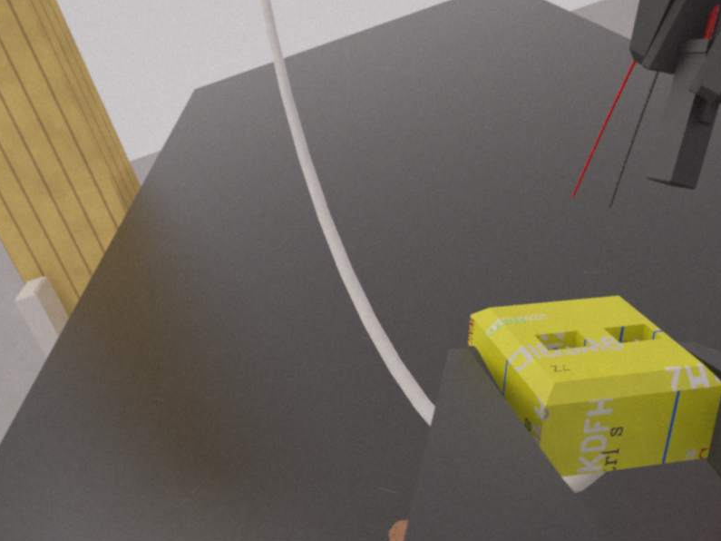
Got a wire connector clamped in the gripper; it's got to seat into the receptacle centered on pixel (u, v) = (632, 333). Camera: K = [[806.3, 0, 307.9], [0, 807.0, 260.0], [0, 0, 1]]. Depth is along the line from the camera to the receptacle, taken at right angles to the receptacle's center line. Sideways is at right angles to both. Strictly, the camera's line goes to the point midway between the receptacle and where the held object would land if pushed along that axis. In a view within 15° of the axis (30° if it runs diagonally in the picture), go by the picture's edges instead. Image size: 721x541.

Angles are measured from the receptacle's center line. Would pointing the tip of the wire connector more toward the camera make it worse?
Yes
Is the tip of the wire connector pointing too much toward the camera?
Yes
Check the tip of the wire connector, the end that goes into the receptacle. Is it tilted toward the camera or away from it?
Toward the camera
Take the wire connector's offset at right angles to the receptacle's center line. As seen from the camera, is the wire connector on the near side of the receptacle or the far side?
far
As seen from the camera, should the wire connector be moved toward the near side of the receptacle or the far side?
near
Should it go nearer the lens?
Yes
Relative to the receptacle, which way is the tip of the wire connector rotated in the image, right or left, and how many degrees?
Left, 5 degrees
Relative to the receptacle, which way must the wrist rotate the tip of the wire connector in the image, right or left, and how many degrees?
Right, 5 degrees
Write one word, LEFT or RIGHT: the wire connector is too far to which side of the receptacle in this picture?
RIGHT
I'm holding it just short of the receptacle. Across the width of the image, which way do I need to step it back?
To the left.
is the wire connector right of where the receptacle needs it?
yes
